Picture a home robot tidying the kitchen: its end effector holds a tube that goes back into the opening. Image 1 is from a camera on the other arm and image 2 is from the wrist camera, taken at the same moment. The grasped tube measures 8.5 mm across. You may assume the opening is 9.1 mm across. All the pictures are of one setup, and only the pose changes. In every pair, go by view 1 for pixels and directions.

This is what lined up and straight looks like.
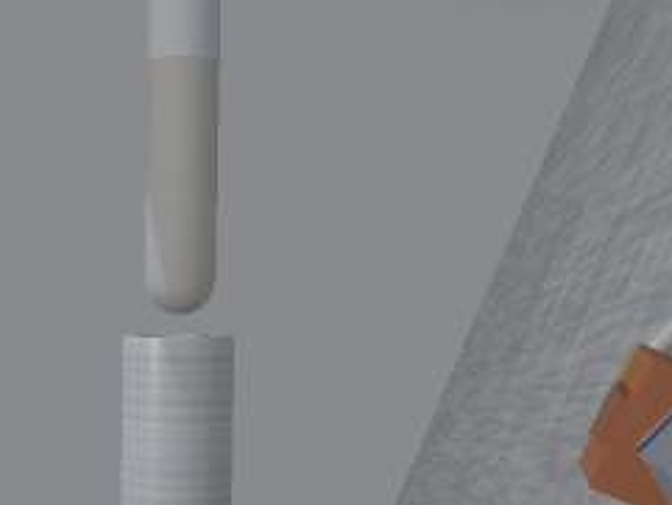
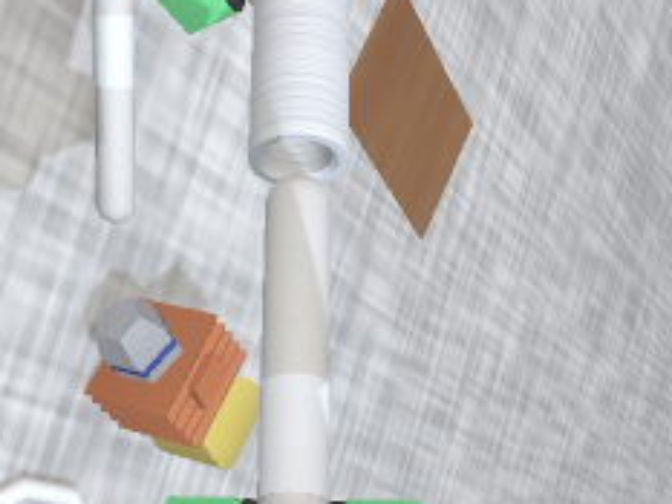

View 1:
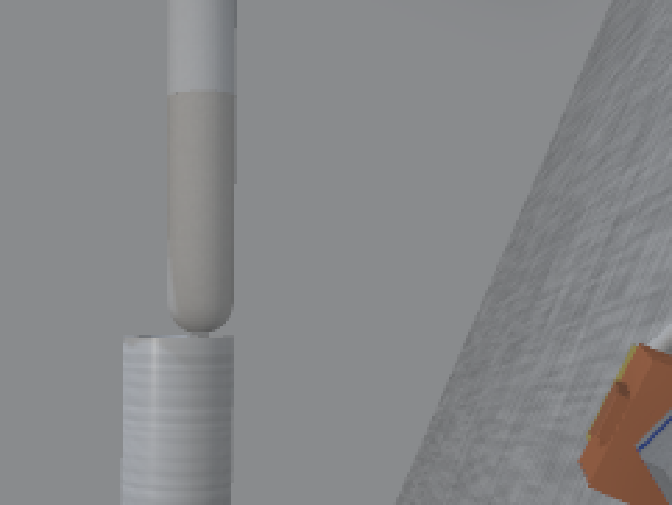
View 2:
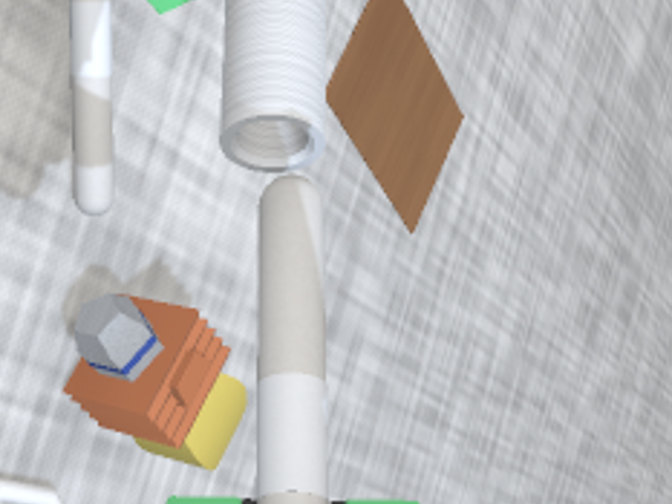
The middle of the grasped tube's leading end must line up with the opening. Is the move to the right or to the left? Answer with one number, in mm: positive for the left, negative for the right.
2.6
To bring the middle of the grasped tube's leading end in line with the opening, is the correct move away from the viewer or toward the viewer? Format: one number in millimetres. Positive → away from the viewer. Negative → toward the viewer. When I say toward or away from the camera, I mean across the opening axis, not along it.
-8.1
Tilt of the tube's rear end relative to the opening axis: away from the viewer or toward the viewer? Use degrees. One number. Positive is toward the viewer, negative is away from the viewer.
0
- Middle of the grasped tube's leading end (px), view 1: (200, 333)
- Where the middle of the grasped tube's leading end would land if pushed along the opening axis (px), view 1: (200, 334)
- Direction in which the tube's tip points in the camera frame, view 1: [0.00, 1.00, 0.07]
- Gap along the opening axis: 0.2 mm

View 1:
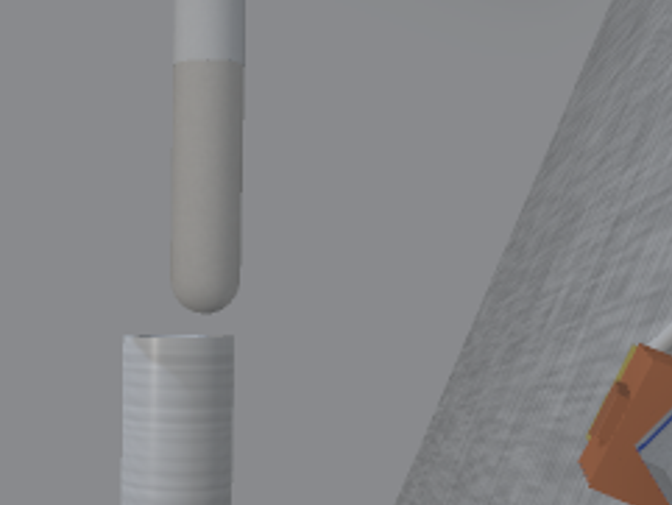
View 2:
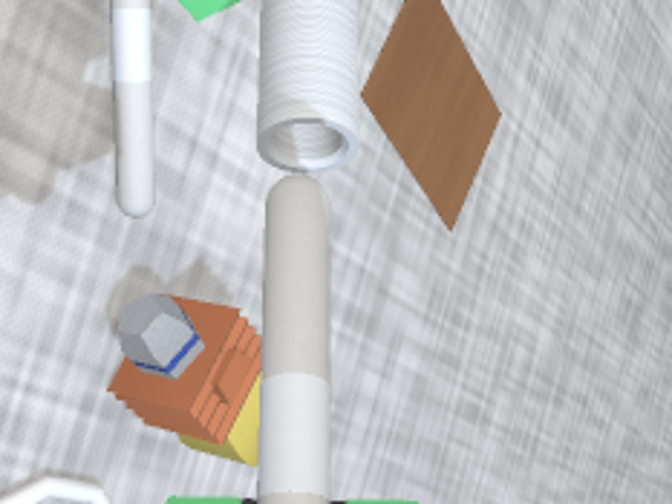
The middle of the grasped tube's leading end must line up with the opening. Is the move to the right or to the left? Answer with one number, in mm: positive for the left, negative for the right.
3.0
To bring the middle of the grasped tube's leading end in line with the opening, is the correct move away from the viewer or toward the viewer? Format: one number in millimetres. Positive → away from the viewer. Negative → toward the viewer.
-2.2
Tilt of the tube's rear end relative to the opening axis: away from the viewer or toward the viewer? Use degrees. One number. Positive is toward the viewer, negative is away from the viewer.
0
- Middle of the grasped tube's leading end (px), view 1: (204, 313)
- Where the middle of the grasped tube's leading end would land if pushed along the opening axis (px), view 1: (204, 336)
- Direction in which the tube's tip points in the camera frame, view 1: [-0.01, 1.00, 0.07]
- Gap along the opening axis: 2.8 mm

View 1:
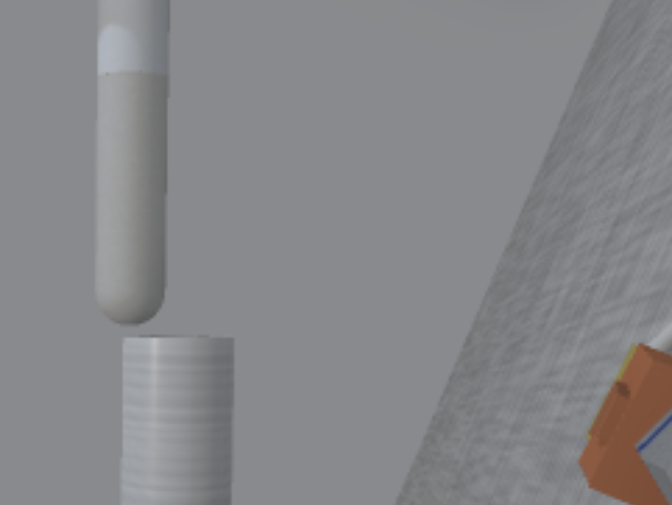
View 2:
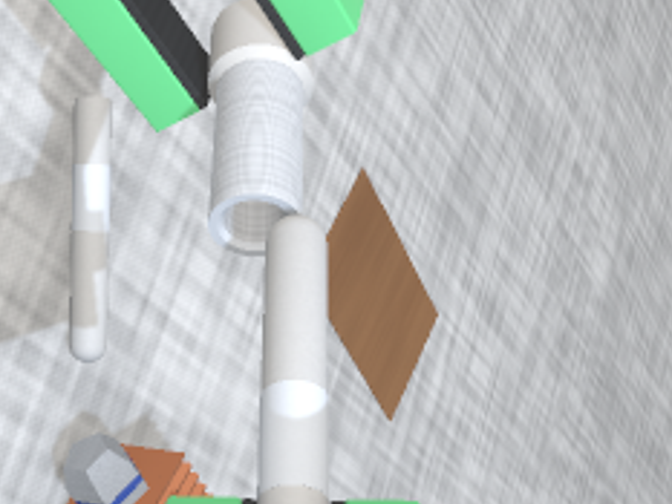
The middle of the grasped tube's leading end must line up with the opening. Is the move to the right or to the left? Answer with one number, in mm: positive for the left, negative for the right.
-6.0
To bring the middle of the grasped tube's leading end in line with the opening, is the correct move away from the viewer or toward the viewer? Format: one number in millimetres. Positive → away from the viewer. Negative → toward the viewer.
-1.6
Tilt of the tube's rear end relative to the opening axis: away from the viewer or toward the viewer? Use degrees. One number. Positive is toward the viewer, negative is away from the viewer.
0
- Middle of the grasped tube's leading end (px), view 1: (129, 325)
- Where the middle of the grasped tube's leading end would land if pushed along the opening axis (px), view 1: (129, 335)
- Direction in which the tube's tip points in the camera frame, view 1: [-0.01, 1.00, 0.07]
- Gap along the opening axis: 1.2 mm

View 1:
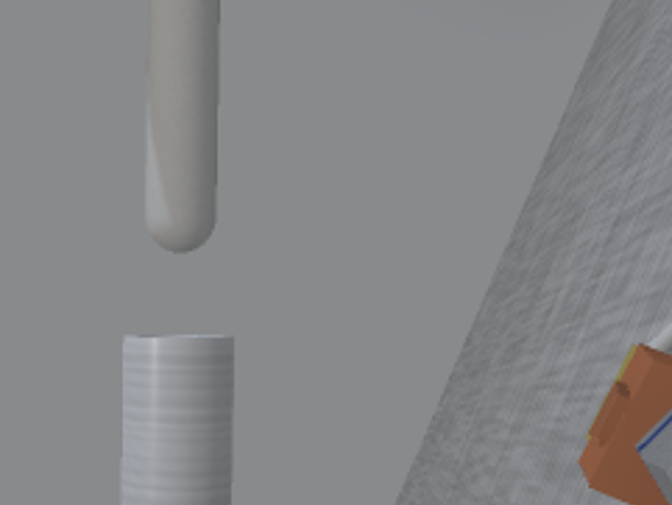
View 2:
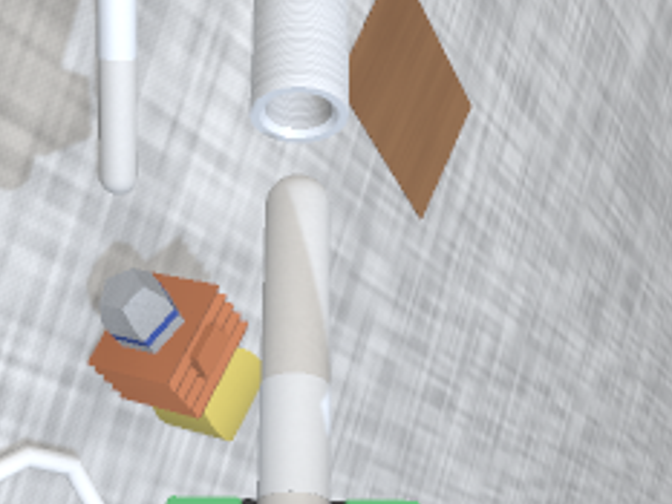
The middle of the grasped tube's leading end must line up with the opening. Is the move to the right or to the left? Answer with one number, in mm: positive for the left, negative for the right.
0.0
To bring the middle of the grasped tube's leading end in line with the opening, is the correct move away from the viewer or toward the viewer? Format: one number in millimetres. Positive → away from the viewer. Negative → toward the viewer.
0.1
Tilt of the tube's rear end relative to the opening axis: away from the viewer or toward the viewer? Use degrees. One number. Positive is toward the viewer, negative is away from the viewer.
0
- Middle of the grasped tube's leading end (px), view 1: (180, 251)
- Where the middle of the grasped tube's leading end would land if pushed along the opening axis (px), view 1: (178, 336)
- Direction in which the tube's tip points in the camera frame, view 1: [-0.01, 1.00, 0.07]
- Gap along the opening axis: 10.1 mm
